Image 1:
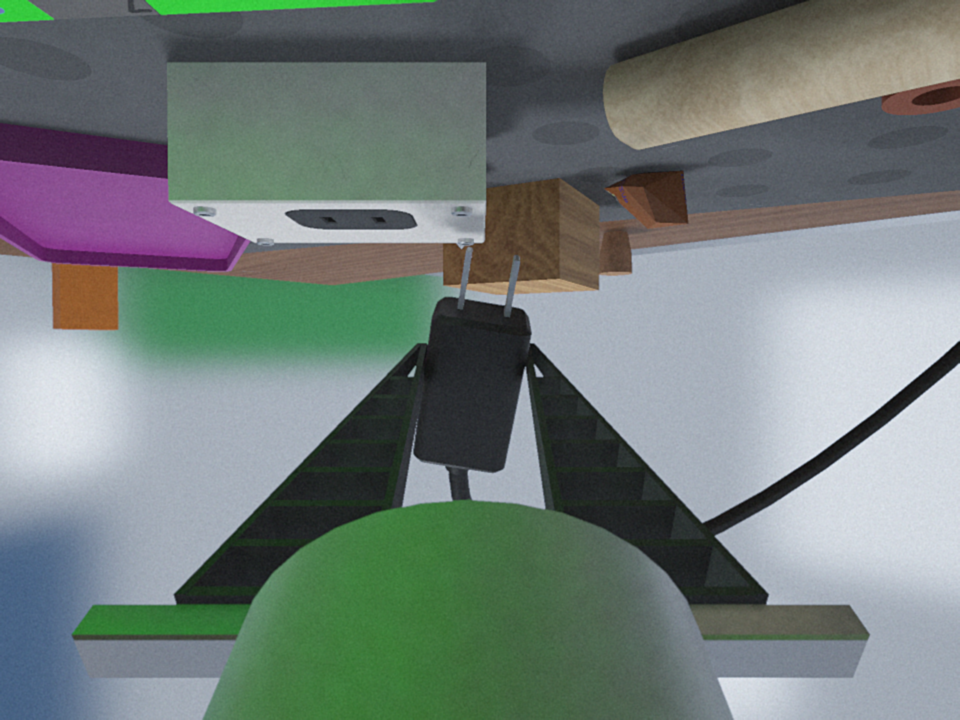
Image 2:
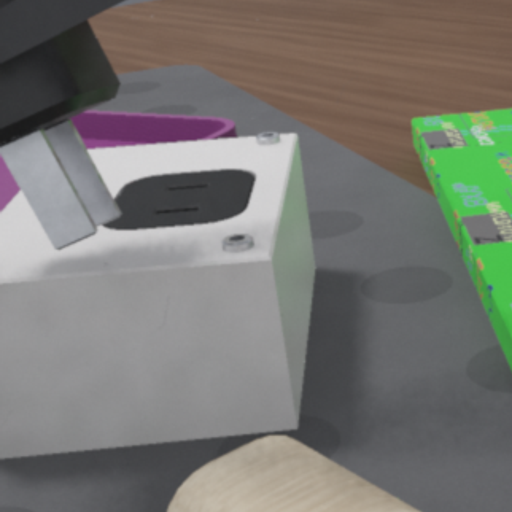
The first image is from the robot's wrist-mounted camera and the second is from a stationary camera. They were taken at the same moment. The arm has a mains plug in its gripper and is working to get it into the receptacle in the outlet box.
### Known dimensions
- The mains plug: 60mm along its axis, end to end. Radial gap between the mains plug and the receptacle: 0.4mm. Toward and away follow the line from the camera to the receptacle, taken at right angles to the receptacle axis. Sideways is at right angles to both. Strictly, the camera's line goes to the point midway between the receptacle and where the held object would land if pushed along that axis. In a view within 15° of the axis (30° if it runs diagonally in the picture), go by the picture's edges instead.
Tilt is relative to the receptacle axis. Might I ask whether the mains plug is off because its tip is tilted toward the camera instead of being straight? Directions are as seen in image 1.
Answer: Yes
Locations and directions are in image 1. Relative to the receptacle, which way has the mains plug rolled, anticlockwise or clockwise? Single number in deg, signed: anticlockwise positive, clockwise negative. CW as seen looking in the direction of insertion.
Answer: 0.0
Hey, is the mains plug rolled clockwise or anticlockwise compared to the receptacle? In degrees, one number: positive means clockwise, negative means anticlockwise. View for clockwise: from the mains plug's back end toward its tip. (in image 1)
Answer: 0.0
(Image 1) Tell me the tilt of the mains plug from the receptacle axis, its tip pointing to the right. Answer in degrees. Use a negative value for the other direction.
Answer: 7.4
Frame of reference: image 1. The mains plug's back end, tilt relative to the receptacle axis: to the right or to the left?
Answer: Left
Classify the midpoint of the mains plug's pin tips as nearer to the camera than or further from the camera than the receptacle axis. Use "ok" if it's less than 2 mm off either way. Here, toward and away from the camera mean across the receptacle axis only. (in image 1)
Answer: Further
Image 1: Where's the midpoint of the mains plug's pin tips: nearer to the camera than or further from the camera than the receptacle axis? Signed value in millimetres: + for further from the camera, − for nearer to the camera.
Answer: 4
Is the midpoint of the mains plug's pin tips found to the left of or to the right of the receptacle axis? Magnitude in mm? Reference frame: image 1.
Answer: Right, 36 mm
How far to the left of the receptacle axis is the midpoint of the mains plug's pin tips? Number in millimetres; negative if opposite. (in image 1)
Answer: -36
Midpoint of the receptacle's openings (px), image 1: (354, 220)
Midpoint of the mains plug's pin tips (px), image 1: (493, 253)
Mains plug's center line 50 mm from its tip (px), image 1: (464, 422)
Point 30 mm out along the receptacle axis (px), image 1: (354, 339)
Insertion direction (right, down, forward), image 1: [0.00, -1.00, -0.02]
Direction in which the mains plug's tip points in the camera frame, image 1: [0.16, -0.92, -0.35]
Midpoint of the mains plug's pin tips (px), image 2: (90, 232)
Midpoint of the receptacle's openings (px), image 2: (182, 197)
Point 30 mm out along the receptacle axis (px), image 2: (150, 26)
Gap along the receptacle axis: 7 mm
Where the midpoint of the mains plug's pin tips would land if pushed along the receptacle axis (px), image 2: (101, 277)
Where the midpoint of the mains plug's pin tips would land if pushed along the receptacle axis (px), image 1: (493, 225)
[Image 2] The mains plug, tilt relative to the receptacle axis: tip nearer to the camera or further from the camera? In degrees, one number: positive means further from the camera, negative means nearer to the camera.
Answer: -14.0
